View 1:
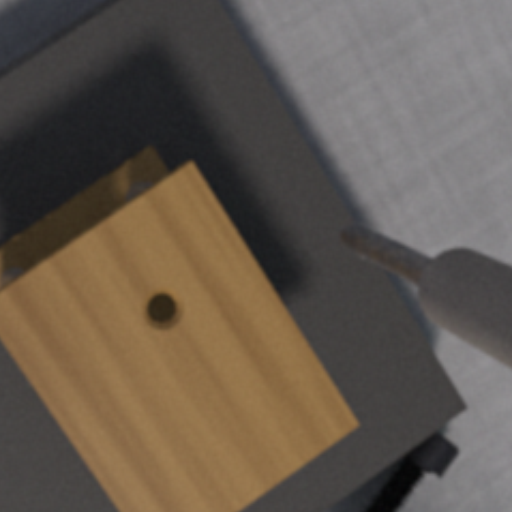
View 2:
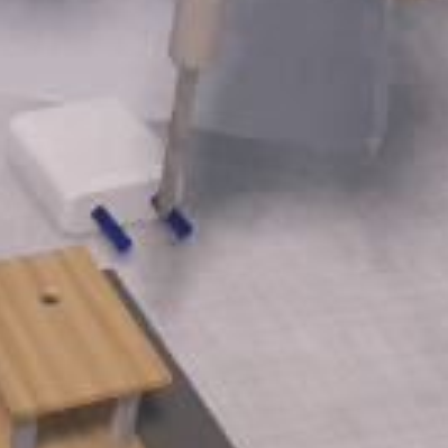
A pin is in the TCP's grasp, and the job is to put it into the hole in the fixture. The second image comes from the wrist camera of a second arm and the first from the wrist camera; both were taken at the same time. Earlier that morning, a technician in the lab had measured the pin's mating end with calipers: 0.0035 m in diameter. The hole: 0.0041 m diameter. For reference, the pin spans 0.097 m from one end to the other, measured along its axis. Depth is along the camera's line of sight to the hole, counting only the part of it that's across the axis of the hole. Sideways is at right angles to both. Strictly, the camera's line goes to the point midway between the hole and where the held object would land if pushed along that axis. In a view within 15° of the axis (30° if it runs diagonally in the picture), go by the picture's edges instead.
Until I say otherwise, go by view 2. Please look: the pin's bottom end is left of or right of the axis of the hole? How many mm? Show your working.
Tip at (161, 225), hole at (50, 295)
Gap along the axis ≈ 14.1 mm
Pushed straight in, it lands at (150, 278)
Its miss has a component of 96.2 px right
Scale that way ≈ 4.72 px/mm
Offset = 96.2 / 4.72 = 20.4 mm
Answer: 20.4 mm right
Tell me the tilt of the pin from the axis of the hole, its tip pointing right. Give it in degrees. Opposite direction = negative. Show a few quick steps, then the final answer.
Tip at (161, 225)
30 mm back along its center line: (184, 95)
If it were straight, that would be at (188, 94)
The difference has a component of 4.2 px left
At about 5.45 px/mm, that's 4.2 / 5.45 = 0.8 mm
Its rear end leans asin(0.8 / 30) = 2° that way, so its tip points right
Answer: 2
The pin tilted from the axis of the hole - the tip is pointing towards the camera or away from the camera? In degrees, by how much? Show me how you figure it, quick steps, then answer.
If it were straight, the pin would be seen about 55° from end-on
It's seen about 53° from end-on
Its rear end leans 55 - 53 = 2° towards the camera, so its tip points away from the camera
Answer: 2 degrees away
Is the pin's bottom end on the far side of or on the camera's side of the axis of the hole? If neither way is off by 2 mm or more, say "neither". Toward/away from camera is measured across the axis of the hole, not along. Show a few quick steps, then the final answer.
View 2: tip at (161, 225), hole at (50, 295)
View 1: tip at (341, 230), hole at (163, 309)
Let g be the gap along the axis, d the offset away from view 2's camera, and s the offset to the right in view 2
s ≈ 20.4 mm
In view 2 it looks 17.0 mm out along the axis: 0.77 g + 0.64 d - 0.04 s = 17.0
In view 1 it looks 10.5 mm out along the axis: 0.28 g - 0.68 d + 0.68 s = 10.5
Solving: g = 14.2 mm, d = 10.8 mm
Answer: far side
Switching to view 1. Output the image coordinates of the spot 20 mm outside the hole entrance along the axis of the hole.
(198, 339)
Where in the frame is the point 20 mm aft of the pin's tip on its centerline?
(396, 257)
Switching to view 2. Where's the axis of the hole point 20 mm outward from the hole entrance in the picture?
(59, 218)
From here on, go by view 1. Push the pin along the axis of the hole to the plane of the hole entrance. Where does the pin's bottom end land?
(307, 216)
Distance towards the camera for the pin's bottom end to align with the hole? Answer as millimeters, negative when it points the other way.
10.8
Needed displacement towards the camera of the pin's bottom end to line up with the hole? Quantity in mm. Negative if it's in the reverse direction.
10.8
